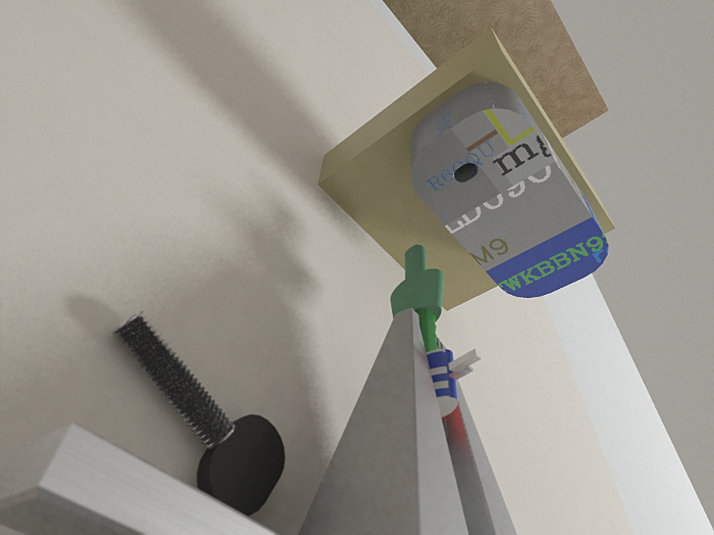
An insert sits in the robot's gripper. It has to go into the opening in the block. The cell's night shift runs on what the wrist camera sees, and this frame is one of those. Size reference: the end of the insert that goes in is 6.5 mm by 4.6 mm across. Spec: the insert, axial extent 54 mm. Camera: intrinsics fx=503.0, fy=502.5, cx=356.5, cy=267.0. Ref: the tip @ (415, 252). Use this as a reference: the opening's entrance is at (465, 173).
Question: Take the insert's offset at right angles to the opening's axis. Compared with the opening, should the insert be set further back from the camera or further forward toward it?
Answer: Further forward
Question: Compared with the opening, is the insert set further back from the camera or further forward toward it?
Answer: Further back
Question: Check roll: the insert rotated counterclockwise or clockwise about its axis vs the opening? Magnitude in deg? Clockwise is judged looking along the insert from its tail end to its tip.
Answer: Counterclockwise, 8 deg
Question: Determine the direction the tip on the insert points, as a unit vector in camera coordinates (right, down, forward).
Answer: [0.06, -0.66, 0.74]
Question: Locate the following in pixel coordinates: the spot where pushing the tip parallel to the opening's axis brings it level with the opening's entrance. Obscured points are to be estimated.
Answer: (414, 232)
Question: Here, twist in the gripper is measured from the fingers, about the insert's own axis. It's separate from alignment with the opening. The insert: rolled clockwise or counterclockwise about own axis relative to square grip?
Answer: Counterclockwise
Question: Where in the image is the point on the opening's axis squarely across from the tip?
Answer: (469, 192)
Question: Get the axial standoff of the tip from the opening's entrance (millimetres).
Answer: 9.4 mm
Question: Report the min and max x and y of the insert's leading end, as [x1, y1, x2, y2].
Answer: [404, 244, 425, 260]
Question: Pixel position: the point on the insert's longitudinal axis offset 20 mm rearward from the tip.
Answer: (416, 301)
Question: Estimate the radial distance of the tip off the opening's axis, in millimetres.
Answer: 24.4 mm
